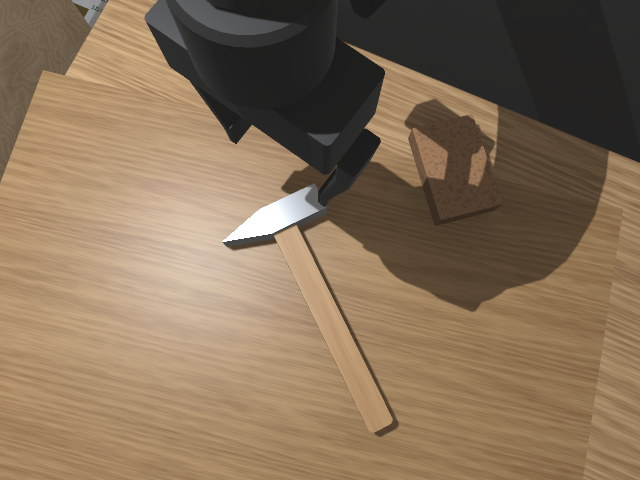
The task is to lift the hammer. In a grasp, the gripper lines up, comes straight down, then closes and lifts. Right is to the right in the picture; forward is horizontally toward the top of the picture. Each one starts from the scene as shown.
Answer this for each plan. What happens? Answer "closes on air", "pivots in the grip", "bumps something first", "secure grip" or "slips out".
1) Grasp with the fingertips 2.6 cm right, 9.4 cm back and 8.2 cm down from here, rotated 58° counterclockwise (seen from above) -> closes on air
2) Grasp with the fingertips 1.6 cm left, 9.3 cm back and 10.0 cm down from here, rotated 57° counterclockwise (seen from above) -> bumps something first
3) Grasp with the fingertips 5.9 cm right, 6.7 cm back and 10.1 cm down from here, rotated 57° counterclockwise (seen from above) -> bumps something first
